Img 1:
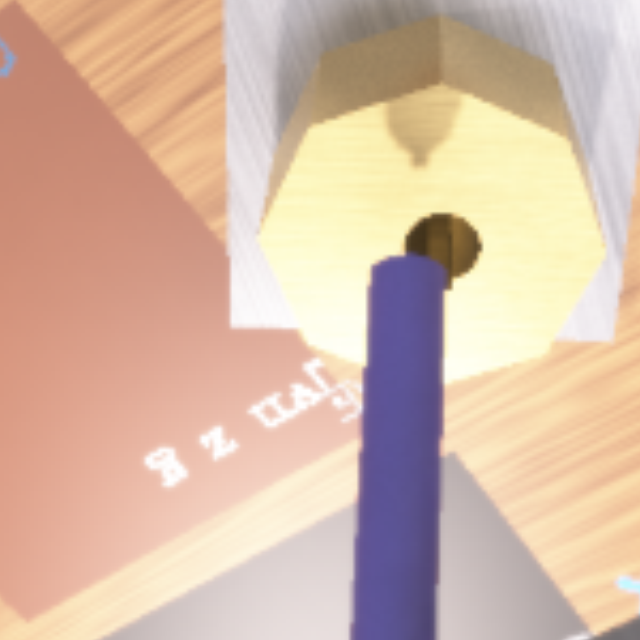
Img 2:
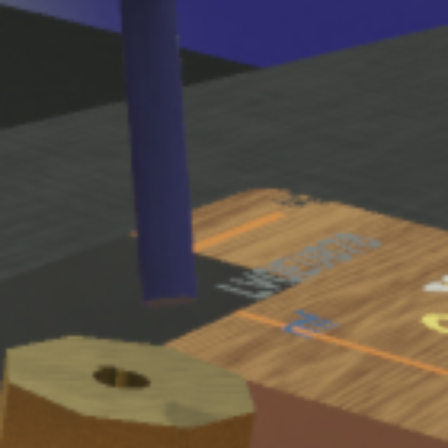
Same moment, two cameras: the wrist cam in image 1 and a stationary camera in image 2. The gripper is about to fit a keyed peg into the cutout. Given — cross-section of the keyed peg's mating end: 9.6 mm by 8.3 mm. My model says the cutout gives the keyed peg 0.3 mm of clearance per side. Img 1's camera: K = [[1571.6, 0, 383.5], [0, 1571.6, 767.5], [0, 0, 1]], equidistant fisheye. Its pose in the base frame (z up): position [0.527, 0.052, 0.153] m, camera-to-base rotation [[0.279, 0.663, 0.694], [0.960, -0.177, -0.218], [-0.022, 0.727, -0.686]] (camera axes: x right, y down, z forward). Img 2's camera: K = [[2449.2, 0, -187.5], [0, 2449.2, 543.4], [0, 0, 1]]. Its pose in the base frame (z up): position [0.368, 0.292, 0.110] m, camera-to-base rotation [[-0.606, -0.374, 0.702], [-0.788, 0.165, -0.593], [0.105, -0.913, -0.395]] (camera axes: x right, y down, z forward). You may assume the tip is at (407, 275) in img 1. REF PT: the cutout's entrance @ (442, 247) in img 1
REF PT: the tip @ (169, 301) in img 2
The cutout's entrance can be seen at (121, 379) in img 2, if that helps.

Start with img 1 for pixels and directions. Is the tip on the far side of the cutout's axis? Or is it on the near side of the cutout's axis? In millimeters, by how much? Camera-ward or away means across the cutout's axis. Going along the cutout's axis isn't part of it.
3.6 mm to the near side

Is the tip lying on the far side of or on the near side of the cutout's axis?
Near side

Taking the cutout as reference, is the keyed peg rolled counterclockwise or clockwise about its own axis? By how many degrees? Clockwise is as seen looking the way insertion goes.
2 degrees counterclockwise

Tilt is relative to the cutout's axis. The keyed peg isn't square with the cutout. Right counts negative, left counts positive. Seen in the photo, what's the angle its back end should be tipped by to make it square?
-2°

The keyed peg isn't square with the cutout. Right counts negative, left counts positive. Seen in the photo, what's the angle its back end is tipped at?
2°

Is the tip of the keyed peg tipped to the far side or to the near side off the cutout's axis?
Near side

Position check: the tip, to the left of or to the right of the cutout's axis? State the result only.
Left

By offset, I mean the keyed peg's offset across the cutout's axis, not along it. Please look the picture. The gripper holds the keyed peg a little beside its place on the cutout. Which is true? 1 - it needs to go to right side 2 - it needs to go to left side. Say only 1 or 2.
1
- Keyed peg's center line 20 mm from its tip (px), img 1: (401, 442)
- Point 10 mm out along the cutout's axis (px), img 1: (443, 289)
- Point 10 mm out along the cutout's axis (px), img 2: (131, 316)
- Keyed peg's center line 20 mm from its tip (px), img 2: (159, 168)
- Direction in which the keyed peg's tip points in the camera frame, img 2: [0.06, 1.00, -0.06]
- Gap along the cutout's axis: 13.5 mm
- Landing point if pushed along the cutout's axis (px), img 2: (154, 386)
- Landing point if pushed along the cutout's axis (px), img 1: (408, 219)
